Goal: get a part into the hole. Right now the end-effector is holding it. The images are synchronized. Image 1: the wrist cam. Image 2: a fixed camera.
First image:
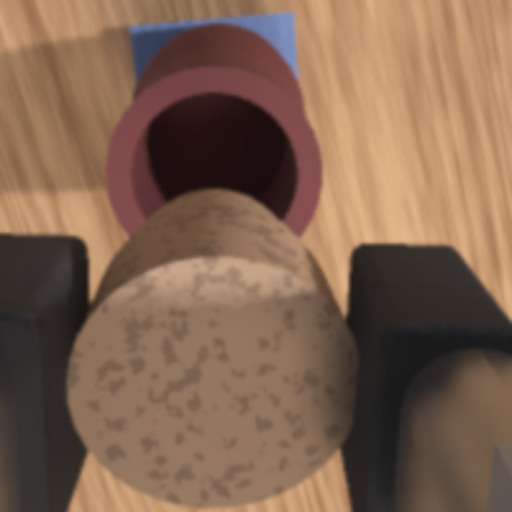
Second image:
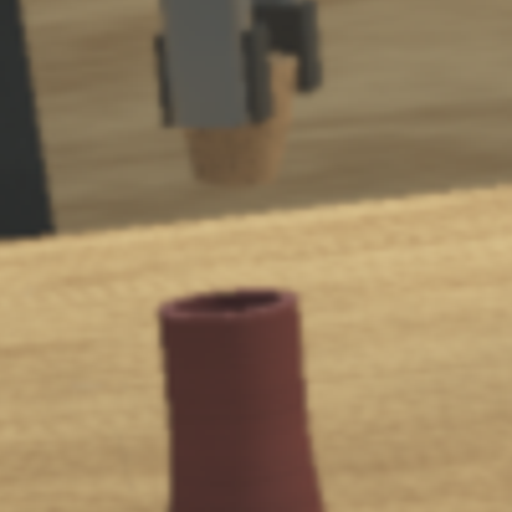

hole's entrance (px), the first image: (214, 176)
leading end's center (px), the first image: (213, 263)
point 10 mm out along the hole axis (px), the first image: (213, 194)
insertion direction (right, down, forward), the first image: [-0.03, -0.27, 0.96]
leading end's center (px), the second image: (235, 179)
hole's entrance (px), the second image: (227, 302)
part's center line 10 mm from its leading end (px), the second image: (236, 129)
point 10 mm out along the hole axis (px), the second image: (223, 254)
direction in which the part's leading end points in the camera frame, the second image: [0.00, 0.96, 0.29]
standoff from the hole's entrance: 25.4 mm
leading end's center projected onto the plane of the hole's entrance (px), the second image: (245, 301)
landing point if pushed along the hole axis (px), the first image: (216, 203)
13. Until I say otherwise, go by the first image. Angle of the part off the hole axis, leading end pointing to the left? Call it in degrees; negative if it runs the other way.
1
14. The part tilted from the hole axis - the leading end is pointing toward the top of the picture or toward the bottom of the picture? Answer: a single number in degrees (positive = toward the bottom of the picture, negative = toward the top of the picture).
-6
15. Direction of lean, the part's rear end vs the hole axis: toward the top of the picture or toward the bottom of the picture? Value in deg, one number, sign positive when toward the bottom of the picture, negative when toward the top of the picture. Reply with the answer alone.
6
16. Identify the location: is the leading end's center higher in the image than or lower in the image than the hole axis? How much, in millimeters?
3.8 mm lower
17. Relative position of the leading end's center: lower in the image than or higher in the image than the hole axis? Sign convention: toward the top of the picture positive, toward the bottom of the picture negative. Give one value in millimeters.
-3.8
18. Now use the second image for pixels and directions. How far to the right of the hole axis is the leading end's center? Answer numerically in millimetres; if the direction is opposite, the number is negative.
3.6
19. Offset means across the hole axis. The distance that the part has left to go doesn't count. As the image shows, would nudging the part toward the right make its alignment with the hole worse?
Yes
